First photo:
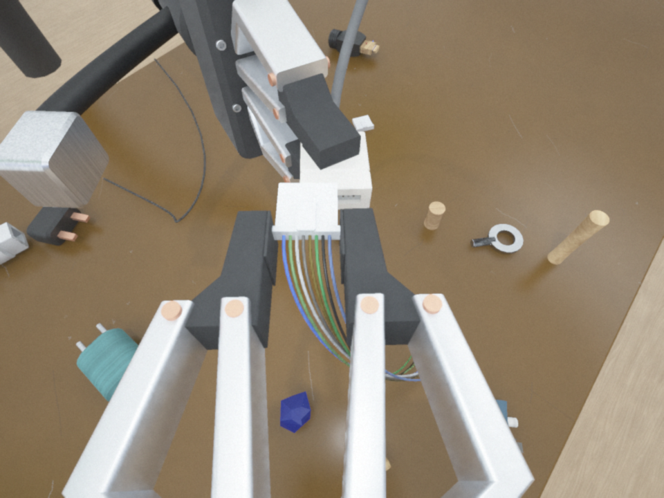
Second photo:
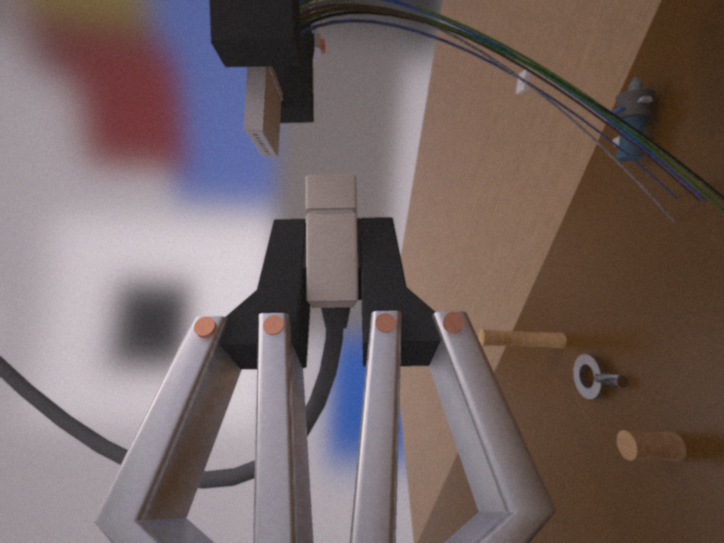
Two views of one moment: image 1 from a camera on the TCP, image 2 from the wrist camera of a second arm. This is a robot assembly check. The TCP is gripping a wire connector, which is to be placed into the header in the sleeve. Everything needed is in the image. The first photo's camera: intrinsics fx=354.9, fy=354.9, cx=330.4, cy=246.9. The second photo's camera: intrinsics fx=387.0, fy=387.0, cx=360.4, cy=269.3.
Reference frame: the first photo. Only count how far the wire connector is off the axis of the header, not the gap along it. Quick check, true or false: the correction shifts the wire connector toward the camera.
False

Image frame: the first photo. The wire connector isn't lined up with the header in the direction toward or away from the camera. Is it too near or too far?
Too near

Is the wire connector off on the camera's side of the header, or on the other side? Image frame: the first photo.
the camera's side

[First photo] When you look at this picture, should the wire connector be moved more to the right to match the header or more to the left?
right

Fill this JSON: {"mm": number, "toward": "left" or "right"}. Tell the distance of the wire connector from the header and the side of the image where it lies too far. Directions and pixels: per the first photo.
{"mm": 9.7, "toward": "left"}

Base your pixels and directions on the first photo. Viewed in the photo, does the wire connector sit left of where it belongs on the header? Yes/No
Yes

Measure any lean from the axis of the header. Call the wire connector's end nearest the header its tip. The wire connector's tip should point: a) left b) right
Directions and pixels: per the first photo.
a

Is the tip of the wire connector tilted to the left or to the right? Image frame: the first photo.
The tip is tilted to the right.

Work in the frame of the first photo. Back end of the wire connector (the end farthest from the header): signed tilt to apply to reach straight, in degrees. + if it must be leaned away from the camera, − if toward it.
-4°
